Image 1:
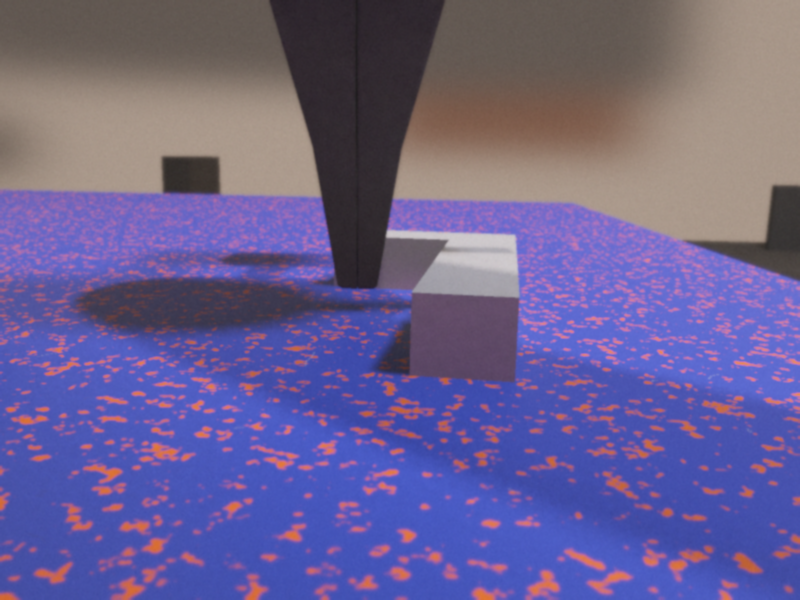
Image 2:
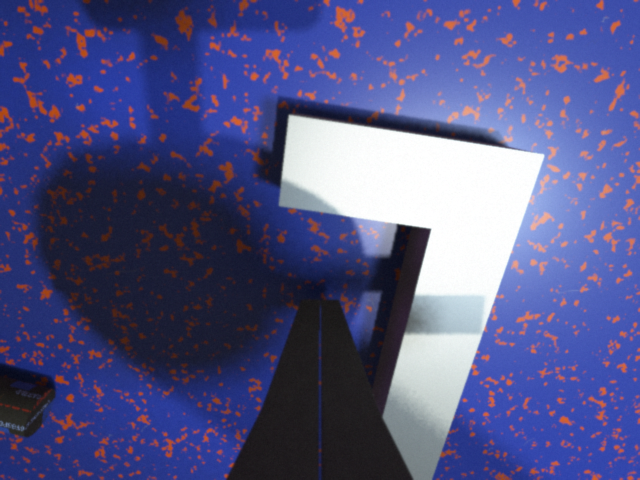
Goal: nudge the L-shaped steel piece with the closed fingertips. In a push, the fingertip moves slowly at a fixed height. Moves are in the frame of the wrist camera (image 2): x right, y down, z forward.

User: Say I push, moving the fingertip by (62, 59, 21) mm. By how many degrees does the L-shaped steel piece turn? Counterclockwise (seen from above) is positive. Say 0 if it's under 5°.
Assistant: 31
